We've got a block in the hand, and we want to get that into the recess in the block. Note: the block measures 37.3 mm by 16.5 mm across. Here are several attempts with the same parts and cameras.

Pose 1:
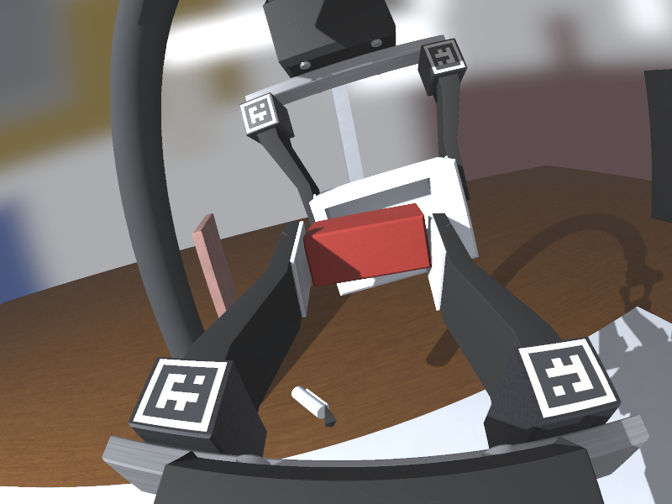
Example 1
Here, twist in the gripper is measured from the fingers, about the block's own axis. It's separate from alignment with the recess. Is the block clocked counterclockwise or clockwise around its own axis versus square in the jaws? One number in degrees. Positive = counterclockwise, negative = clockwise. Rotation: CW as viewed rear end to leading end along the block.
+8
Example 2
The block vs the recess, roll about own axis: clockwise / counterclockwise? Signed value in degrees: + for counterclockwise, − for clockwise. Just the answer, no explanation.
-6
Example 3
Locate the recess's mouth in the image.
(385, 219)

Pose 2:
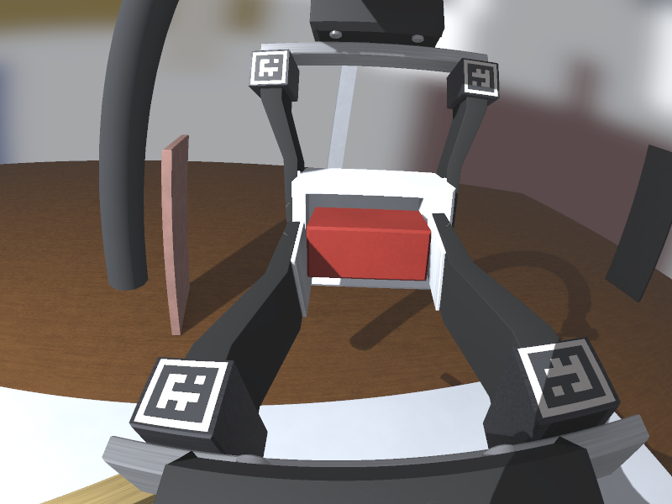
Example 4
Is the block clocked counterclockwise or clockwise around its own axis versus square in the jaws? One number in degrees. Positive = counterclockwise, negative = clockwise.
-6
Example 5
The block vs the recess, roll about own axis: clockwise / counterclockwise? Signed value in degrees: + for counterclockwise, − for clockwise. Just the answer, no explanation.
0
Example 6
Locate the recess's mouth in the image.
(363, 224)

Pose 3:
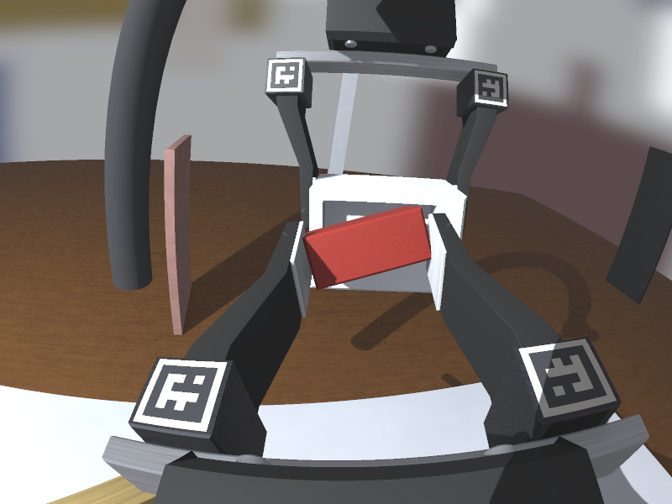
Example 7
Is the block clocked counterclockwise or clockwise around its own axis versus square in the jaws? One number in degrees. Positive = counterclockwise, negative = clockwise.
+11
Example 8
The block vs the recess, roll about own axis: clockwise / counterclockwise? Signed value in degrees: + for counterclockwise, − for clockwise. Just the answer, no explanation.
+16
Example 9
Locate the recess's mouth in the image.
(378, 230)

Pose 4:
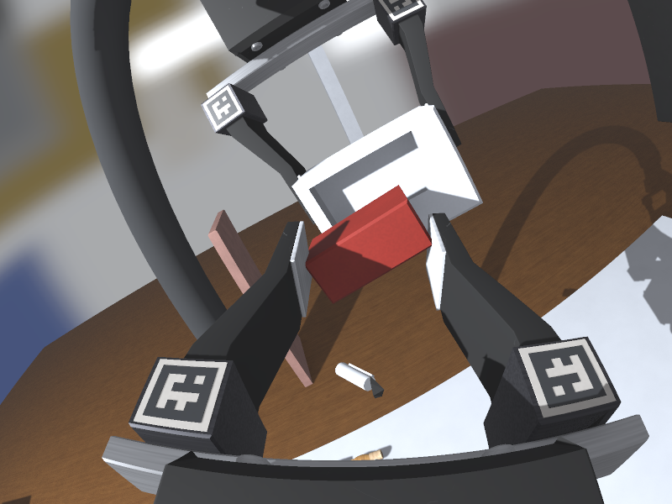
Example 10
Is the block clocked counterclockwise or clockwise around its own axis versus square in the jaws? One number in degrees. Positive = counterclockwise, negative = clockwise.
+30
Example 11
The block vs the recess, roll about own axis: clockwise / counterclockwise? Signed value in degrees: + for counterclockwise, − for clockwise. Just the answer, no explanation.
+3
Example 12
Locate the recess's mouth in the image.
(374, 185)

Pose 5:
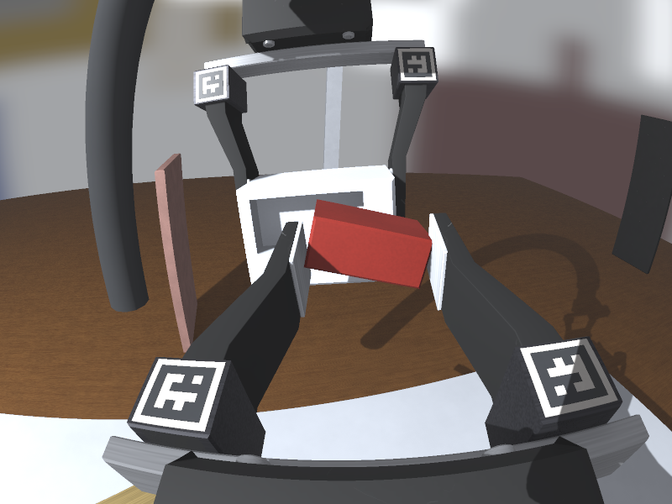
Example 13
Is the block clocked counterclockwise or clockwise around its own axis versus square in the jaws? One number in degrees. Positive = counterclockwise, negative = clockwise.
-17
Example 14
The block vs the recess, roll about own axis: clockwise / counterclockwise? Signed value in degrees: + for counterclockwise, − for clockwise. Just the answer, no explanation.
-17
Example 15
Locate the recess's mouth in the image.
(307, 223)

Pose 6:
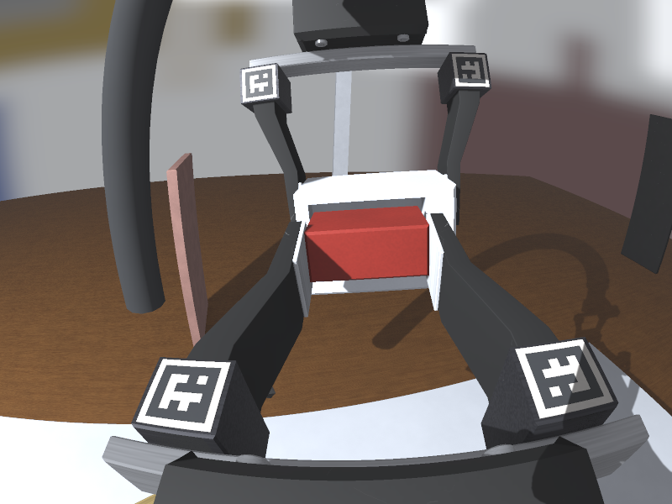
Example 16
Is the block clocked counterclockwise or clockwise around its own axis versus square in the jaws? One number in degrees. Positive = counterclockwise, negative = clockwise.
0
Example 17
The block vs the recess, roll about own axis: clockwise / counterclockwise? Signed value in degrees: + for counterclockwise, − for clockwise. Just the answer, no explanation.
0
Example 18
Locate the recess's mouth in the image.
(368, 229)

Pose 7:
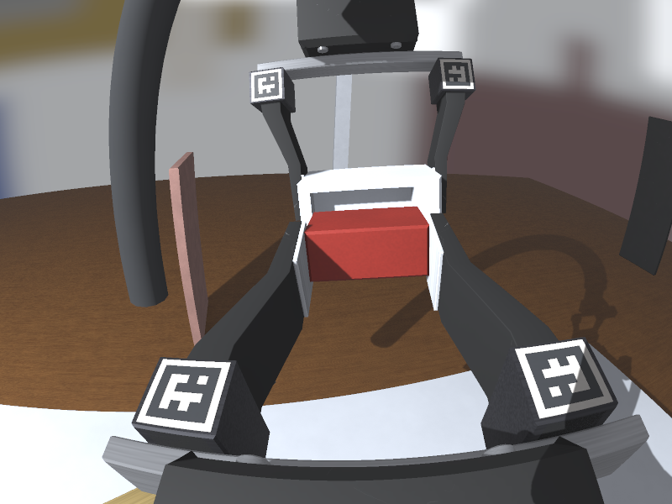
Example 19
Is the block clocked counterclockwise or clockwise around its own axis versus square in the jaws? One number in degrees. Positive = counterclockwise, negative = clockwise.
0
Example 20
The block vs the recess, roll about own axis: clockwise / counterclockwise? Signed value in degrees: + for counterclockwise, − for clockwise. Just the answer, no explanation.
0
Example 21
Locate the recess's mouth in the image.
(363, 215)

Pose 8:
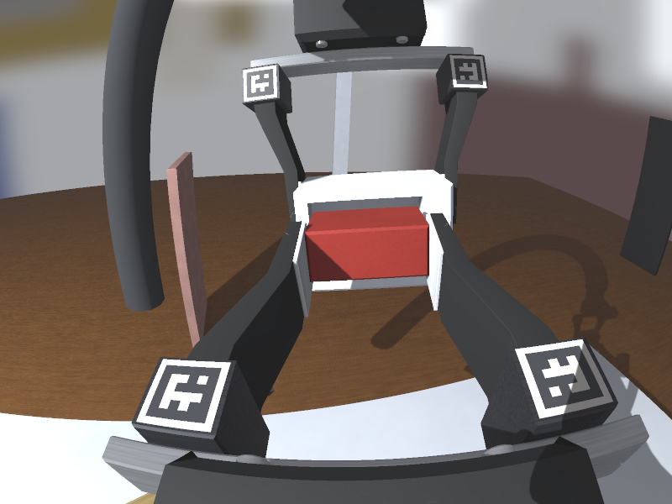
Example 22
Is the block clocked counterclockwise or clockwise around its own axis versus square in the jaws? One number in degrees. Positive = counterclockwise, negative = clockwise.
0
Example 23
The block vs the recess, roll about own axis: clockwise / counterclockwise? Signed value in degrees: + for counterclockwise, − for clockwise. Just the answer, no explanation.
0
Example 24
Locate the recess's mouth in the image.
(366, 227)
